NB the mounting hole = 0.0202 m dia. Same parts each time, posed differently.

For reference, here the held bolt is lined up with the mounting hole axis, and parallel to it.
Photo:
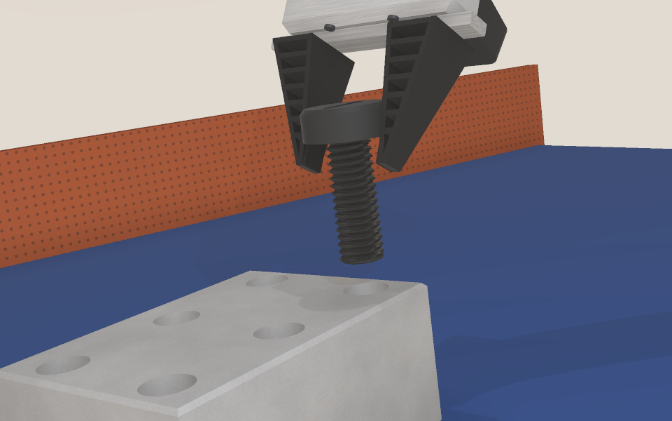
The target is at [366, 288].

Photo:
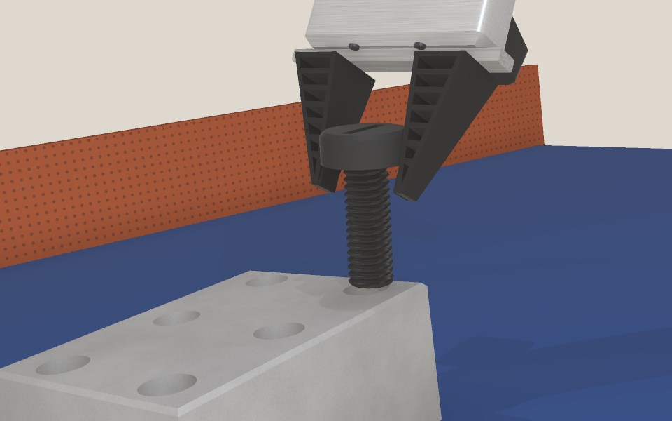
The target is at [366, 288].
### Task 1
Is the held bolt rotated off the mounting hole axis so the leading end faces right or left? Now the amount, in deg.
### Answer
Left, 4 degrees
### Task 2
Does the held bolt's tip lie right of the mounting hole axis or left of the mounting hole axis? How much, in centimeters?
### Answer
Right, 0.3 cm
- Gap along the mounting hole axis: 0.3 cm

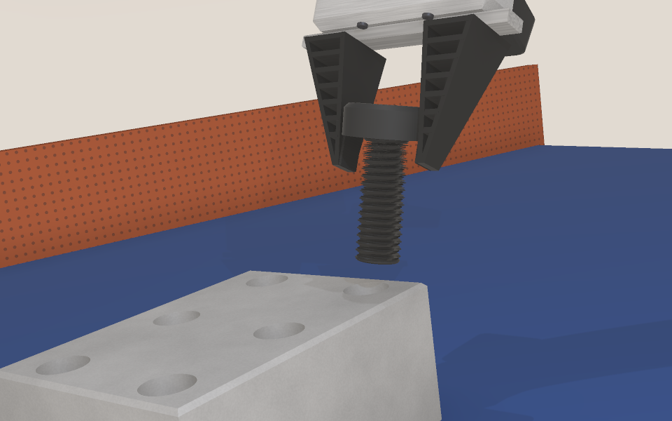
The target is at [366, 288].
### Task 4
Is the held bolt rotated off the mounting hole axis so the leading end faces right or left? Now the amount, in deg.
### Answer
Left, 11 degrees
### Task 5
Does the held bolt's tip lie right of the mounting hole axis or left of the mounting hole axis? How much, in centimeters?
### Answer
Right, 0.6 cm
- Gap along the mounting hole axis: 1.2 cm

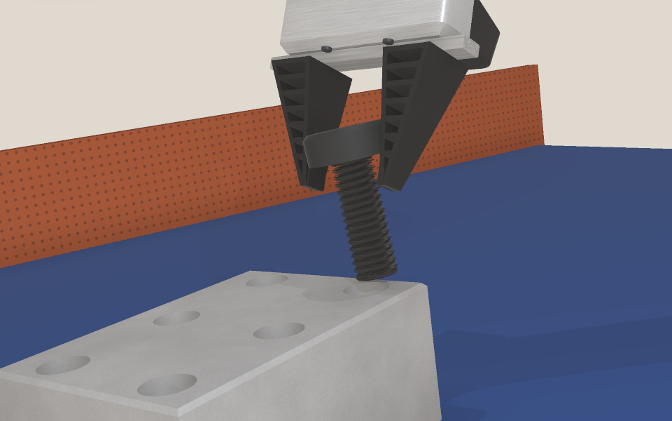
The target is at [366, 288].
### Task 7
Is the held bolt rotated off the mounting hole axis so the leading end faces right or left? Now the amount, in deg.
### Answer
Right, 6 degrees
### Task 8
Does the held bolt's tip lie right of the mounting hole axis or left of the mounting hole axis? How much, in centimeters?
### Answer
Right, 0.6 cm
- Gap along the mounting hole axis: 0.3 cm

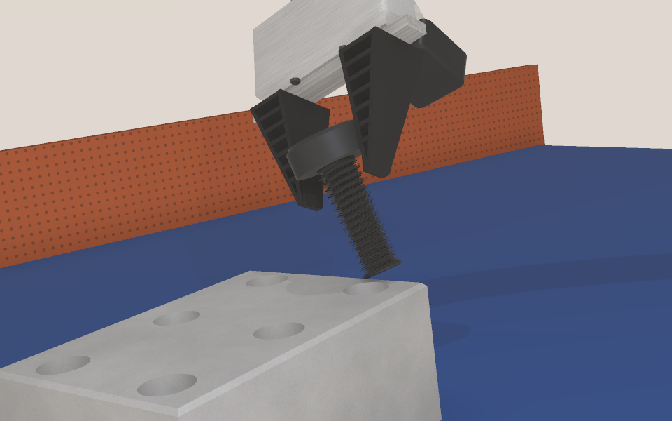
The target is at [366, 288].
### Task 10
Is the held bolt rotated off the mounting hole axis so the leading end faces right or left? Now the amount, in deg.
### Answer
Right, 17 degrees
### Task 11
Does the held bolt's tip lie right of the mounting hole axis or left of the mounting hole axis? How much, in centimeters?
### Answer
Right, 0.8 cm
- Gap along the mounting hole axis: 0.4 cm

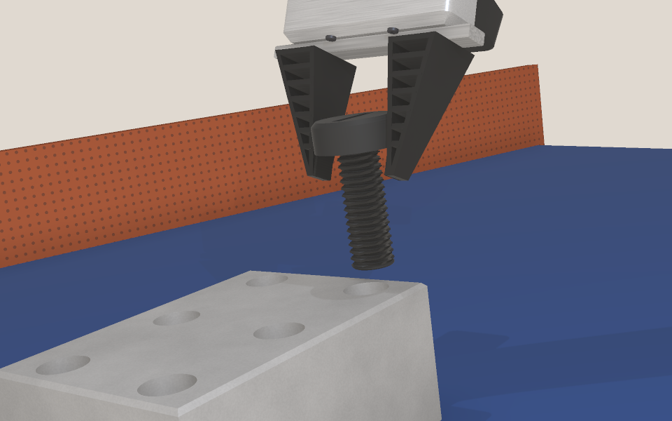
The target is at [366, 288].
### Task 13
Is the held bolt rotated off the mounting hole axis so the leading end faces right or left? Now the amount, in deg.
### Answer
Right, 1 degree
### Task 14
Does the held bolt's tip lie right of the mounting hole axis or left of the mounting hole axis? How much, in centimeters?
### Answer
Right, 0.5 cm
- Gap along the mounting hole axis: 0.7 cm

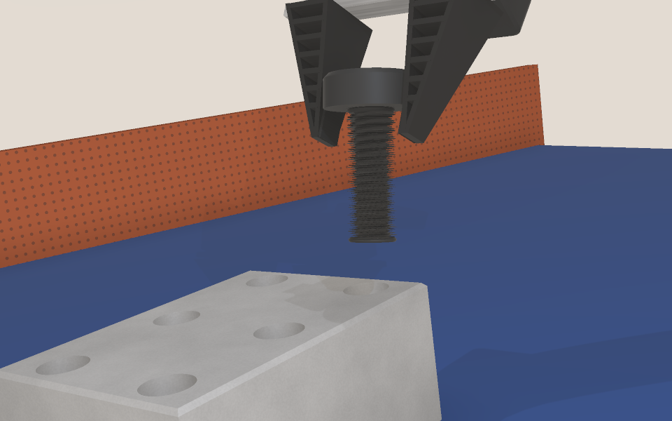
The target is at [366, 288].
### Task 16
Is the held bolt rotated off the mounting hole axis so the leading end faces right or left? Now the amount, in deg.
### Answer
Left, 6 degrees
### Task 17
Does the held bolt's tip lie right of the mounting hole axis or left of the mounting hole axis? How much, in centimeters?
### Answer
Right, 0.5 cm
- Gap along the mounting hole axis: 2.7 cm

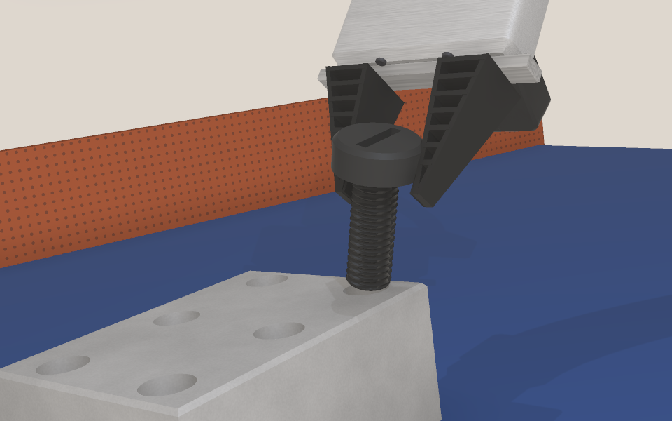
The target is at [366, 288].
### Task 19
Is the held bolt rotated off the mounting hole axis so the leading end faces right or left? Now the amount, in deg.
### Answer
Left, 10 degrees
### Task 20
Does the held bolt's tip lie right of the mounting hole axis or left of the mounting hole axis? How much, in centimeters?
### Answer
Right, 0.1 cm
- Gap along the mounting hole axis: 0.3 cm
